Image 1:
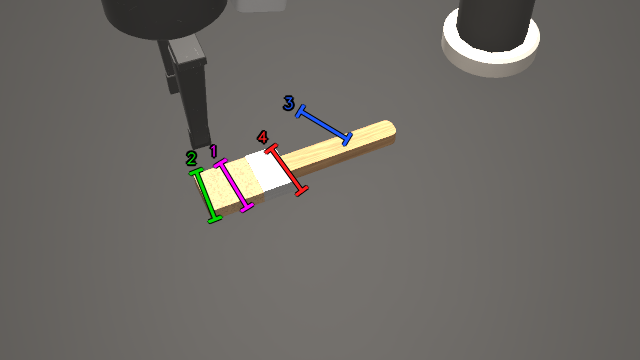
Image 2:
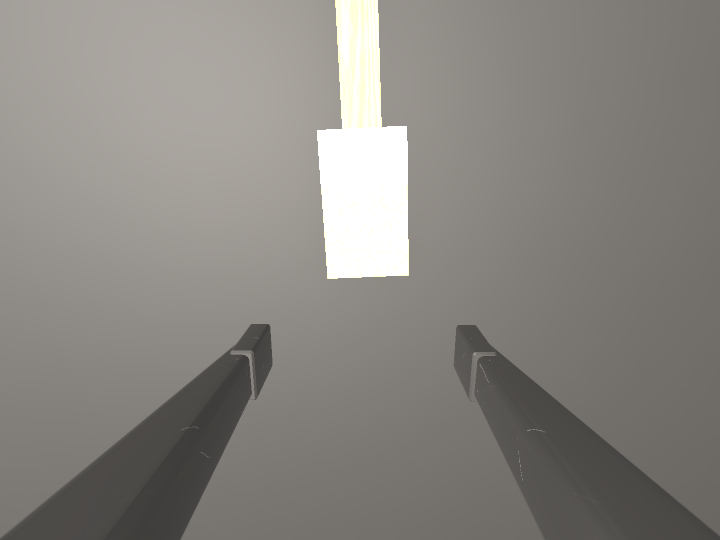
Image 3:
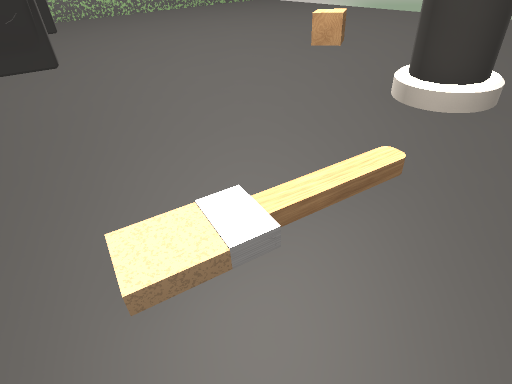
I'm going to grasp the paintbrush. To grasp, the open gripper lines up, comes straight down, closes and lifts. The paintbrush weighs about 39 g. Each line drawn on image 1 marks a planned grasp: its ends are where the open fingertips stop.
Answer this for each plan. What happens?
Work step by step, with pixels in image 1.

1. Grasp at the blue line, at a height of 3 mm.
Open fingertips: (300, 111) and (347, 139)
Way in: a finger hits the paintbrush at (343, 137).
Answer: A finger hits the paintbrush on the way in.
